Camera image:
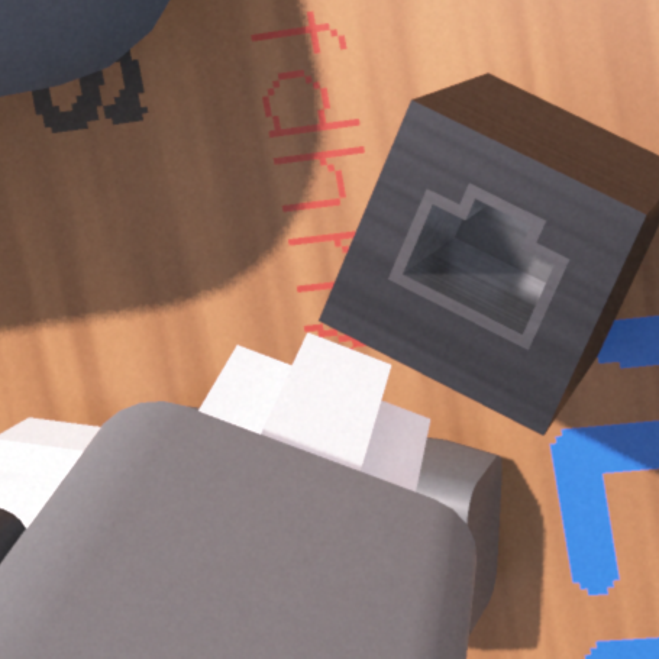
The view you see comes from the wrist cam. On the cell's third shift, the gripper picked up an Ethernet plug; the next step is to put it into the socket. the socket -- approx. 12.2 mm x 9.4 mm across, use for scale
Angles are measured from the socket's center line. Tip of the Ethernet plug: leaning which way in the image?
Left
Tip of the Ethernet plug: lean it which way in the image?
Right
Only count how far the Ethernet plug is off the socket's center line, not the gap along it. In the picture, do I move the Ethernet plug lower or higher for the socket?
Move it lower in the picture.
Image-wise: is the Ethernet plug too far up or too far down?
Too far up
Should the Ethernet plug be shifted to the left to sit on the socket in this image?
Yes
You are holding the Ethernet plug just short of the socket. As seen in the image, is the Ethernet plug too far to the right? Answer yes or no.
Yes
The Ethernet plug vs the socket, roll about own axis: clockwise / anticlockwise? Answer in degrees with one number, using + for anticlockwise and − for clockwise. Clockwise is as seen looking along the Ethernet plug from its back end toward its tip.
-0.3
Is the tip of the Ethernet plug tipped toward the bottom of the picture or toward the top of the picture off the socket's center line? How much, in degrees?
up, 5.1°
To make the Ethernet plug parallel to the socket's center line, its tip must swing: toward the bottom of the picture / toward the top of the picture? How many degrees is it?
down, 5.1°
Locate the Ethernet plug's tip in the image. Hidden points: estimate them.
[314, 430]
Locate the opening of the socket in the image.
[477, 269]
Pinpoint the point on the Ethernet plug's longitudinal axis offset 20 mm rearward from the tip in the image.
[233, 639]
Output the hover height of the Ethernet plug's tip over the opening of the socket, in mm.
43 mm
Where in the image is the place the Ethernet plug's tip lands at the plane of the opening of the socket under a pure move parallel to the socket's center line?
[515, 254]
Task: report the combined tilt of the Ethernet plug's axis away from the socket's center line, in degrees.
14.6°
